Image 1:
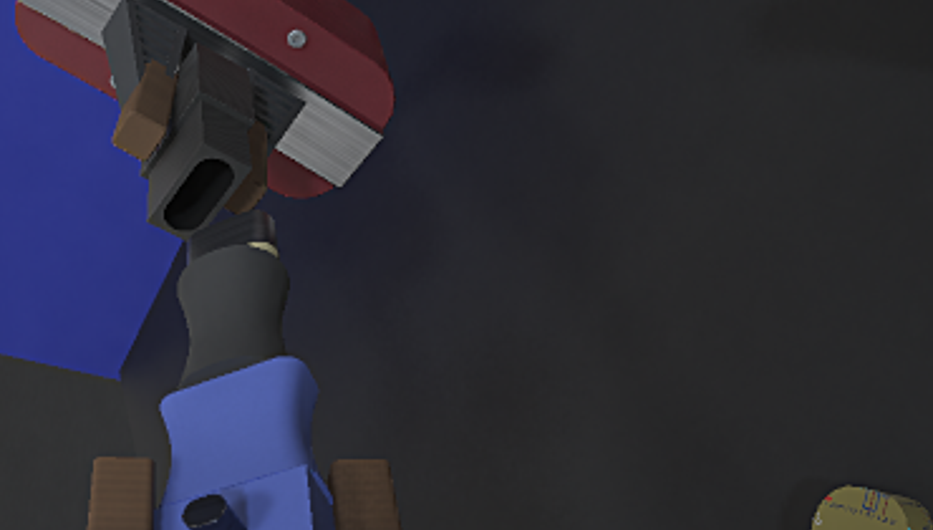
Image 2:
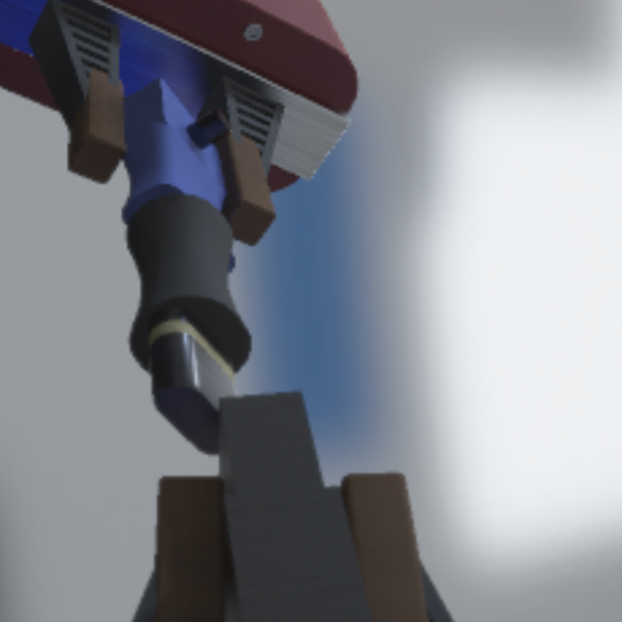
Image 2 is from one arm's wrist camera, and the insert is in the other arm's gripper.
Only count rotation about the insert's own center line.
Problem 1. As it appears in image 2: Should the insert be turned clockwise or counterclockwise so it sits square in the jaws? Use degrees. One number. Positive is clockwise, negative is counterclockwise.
-27
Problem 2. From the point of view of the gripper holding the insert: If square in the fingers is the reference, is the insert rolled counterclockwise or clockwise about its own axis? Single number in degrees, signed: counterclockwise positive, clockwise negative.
27
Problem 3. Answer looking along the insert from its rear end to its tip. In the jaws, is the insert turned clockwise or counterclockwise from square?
Counterclockwise
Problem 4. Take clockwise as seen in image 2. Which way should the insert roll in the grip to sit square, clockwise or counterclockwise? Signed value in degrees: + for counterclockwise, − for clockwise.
27
